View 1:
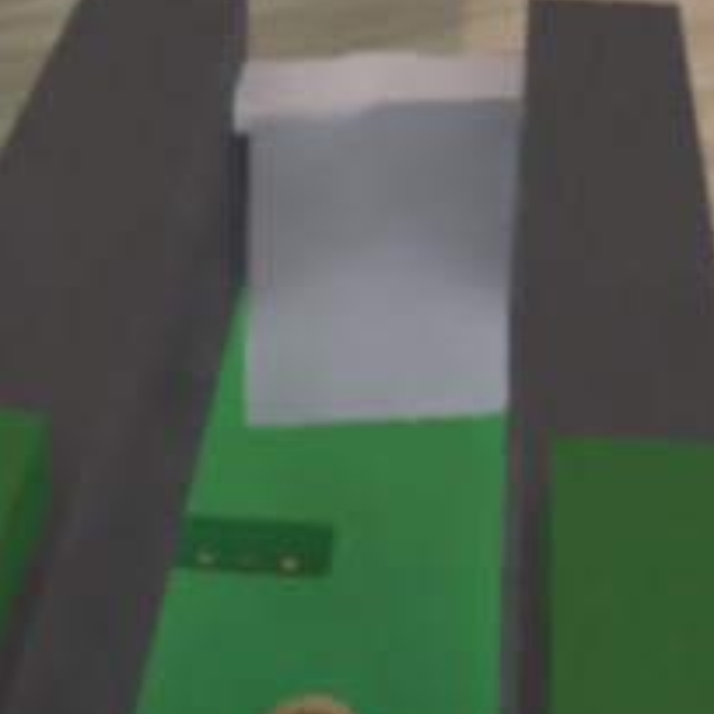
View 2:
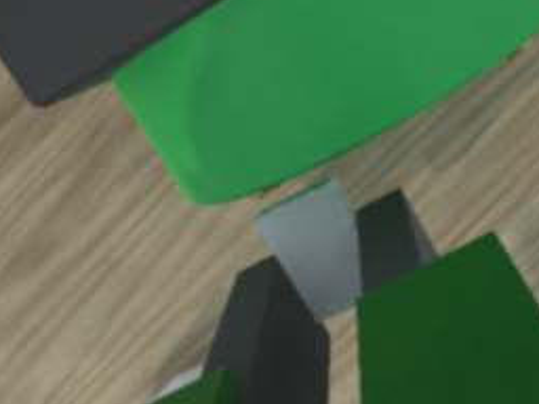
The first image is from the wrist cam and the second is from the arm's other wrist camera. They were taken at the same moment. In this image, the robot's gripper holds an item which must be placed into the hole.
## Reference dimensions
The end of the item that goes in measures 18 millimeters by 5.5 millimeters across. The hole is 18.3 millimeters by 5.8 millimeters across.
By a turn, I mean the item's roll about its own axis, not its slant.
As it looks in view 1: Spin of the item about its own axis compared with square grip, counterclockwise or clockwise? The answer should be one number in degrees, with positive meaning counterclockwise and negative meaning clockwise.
9.8
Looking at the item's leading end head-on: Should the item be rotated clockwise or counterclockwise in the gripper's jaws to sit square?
counterclockwise
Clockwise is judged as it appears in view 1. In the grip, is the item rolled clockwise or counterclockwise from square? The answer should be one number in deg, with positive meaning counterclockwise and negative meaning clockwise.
9.8
